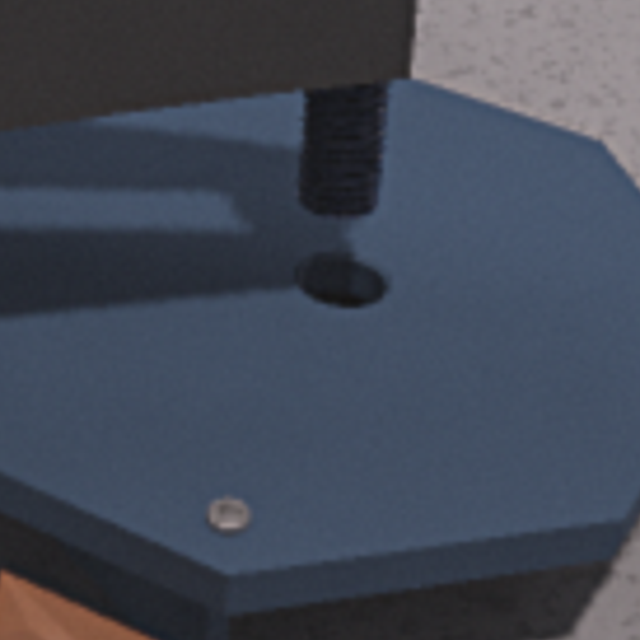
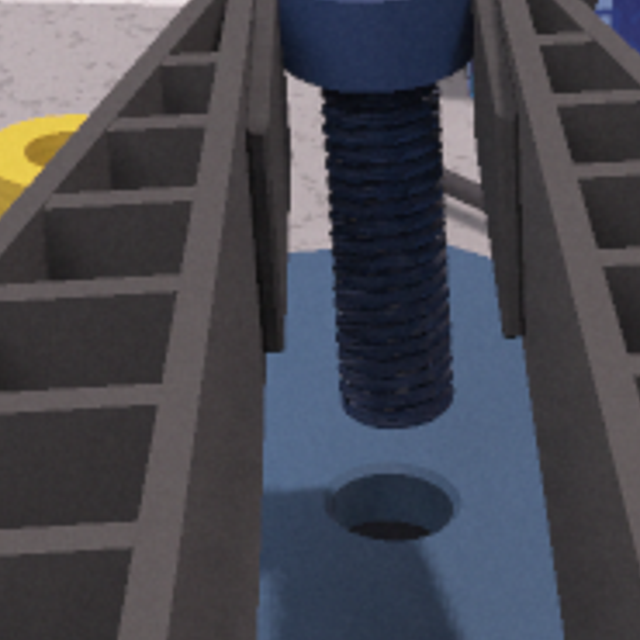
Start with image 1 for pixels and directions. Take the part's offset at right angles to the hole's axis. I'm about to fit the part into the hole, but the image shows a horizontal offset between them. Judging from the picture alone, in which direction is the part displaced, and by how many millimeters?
Left, 1.5 mm.

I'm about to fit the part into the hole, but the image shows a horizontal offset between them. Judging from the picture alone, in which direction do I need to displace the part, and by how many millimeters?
Right, 1.5 mm.

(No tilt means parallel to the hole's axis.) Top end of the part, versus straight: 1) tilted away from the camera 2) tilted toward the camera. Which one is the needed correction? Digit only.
2
